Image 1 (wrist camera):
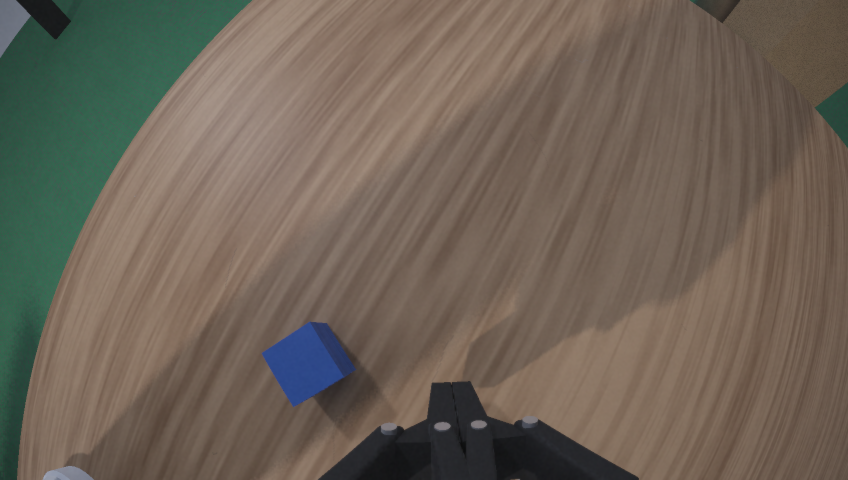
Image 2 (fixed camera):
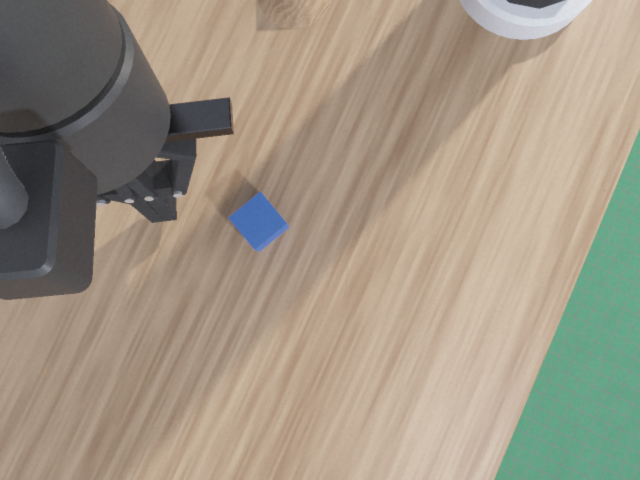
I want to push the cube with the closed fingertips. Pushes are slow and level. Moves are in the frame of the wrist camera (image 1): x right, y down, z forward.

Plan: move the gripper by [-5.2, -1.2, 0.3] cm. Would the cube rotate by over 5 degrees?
No

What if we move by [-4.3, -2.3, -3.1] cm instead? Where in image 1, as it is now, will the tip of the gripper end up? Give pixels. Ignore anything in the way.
[314, 372]
